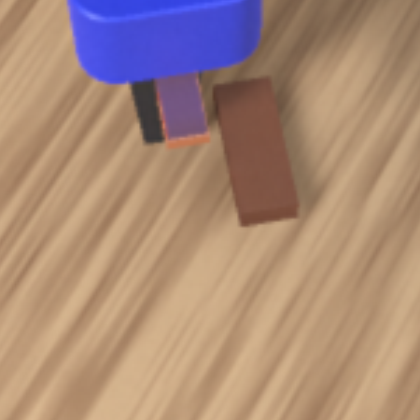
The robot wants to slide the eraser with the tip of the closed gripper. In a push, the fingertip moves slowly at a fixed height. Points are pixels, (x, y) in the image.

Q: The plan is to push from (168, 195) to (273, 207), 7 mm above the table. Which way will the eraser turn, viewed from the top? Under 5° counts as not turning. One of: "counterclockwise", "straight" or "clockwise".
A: counterclockwise
